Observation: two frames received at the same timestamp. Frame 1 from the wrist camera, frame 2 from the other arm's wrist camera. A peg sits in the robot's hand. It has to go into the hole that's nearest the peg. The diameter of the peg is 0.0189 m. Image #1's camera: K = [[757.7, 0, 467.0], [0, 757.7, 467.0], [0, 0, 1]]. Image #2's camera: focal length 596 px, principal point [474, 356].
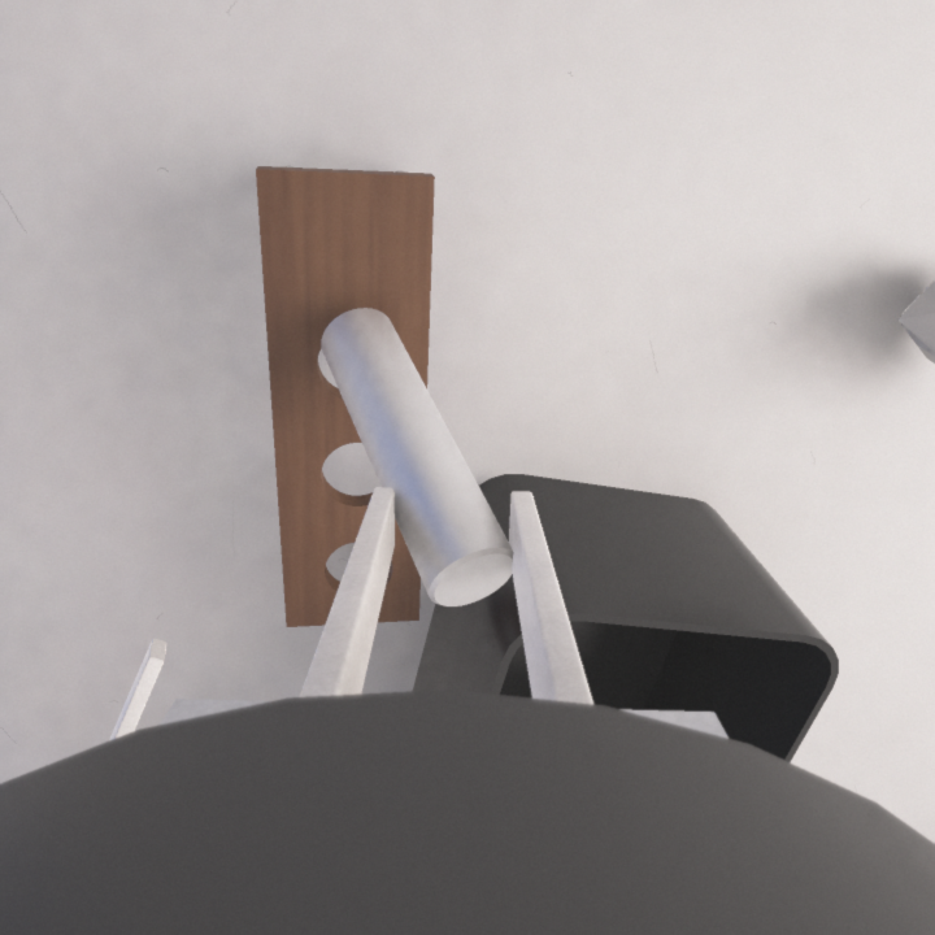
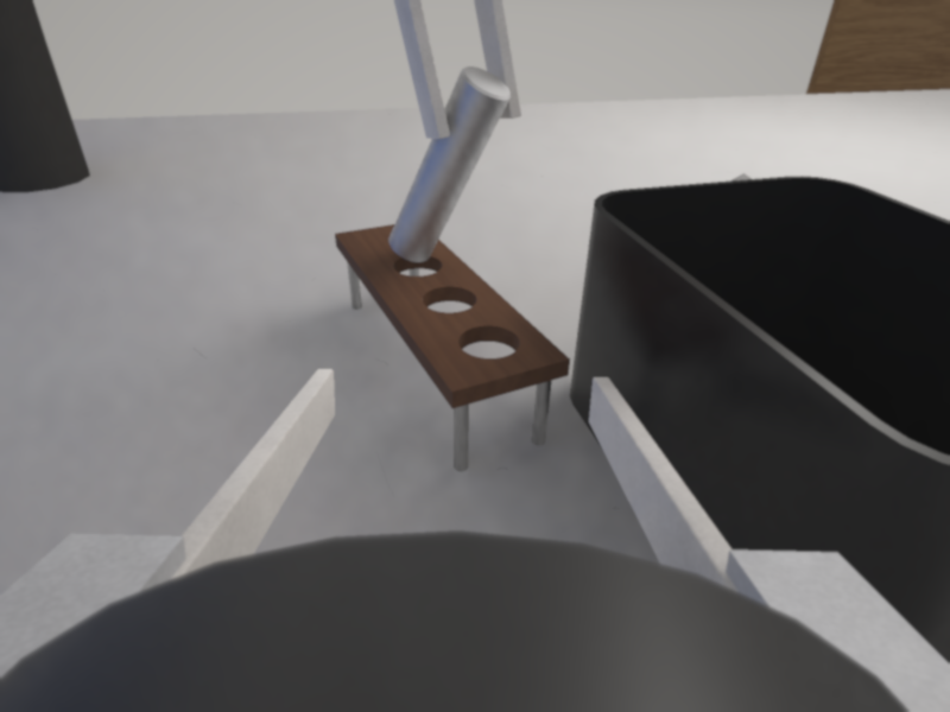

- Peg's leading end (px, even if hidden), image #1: [356, 336]
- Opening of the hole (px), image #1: [356, 365]
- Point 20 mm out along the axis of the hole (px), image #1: [358, 394]
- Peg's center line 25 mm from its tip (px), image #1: [388, 403]
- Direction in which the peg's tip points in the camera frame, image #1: [-0.39, -0.73, 0.57]
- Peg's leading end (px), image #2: [409, 247]
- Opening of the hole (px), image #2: [417, 265]
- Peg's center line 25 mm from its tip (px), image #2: [431, 201]
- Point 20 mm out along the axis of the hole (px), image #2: [415, 219]
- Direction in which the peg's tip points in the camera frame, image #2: [-0.42, 0.62, 0.66]
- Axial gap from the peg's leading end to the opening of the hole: 4 mm
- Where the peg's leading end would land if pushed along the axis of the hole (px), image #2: [409, 256]
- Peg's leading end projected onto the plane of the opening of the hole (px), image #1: [356, 331]
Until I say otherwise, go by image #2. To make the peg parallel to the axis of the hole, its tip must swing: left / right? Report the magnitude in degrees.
Right, 22.6°
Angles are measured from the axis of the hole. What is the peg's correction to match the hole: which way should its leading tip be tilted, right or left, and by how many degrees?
Right, 22.6 degrees
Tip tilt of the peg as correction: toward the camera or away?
As correction, the tip should be tilted 15.5° toward the camera.
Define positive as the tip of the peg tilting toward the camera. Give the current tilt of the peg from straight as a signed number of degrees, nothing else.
-15.5
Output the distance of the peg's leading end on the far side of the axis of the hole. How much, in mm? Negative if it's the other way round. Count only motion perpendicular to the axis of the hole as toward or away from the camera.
9
